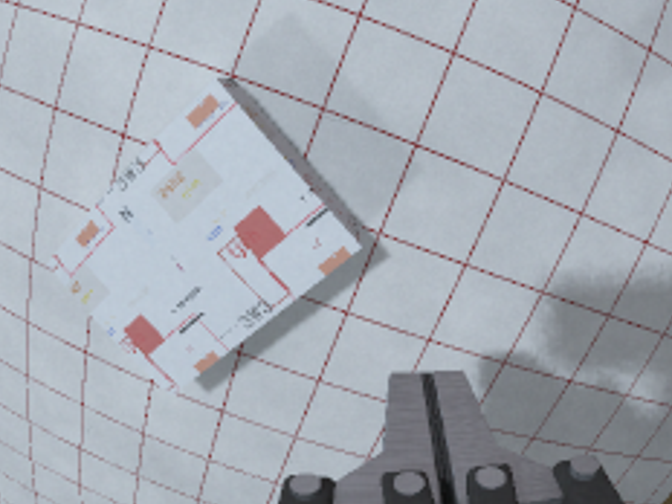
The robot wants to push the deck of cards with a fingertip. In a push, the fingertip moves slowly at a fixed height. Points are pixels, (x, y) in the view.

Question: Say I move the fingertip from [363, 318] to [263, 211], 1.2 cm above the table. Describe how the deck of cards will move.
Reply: It slides, and turns counterclockwise by about 30° (seen from above).
